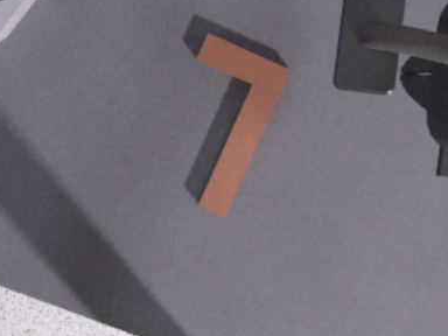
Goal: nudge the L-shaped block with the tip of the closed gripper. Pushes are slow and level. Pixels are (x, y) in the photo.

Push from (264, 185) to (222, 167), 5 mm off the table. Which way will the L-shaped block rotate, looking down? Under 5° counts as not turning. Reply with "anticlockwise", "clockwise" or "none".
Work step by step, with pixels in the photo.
In the photo, it goes mostly left.
The center of mass is at (240, 115).
The push's line passes below the center of mass.
Pushing left, below the center of mass, turns it clockwise.
Answer: clockwise
